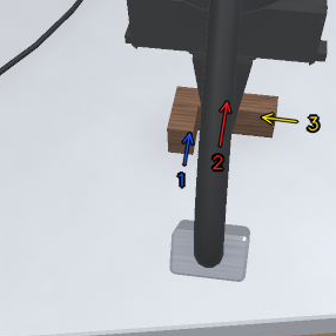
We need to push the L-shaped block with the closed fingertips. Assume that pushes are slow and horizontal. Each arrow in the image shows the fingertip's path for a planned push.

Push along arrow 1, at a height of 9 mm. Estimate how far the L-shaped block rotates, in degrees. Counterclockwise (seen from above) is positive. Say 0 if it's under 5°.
-11
